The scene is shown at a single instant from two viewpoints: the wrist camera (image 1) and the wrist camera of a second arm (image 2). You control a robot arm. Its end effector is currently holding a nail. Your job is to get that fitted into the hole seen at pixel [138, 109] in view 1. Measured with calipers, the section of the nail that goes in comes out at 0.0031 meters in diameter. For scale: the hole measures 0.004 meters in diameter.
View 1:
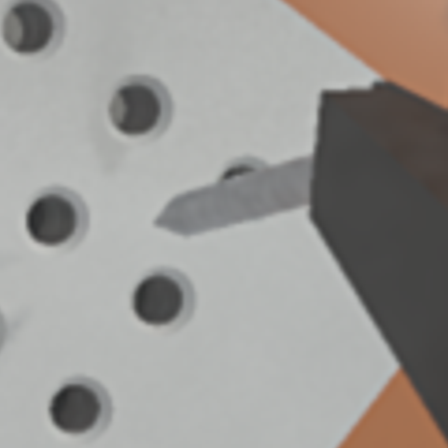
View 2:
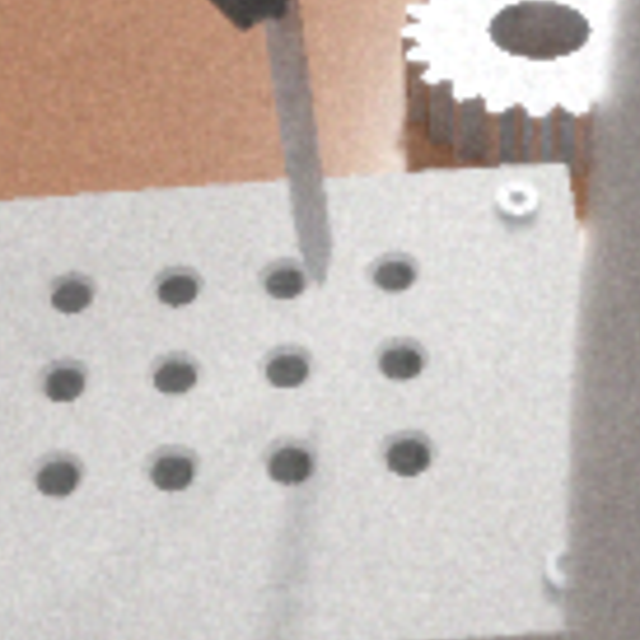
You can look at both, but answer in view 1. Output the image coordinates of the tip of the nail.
(155, 223)
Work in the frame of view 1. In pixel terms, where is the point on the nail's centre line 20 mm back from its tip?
(302, 181)
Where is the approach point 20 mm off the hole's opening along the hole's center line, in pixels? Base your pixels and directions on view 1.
(254, 107)
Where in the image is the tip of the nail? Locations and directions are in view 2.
(321, 286)
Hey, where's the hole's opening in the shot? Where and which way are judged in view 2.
(284, 279)
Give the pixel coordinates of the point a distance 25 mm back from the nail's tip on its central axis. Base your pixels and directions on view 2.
(286, 48)
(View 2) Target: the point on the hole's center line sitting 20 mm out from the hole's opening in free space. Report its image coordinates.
(266, 130)
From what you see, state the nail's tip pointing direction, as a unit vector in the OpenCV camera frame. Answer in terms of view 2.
[0.06, 0.75, 0.65]
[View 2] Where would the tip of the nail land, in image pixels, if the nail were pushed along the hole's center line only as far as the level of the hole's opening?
(327, 337)
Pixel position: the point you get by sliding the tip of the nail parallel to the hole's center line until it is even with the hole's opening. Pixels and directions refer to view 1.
(117, 218)
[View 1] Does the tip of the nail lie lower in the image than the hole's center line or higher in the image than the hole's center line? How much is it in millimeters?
lower, 8.3 mm
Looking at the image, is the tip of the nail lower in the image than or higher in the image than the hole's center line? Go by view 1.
lower
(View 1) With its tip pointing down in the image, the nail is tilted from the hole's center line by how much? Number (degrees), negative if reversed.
+10.3
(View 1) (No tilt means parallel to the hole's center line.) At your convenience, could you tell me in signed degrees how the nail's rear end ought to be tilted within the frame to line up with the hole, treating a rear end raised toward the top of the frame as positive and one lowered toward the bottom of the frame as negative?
-10.3°
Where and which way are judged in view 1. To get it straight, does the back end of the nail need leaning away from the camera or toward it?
Toward the camera
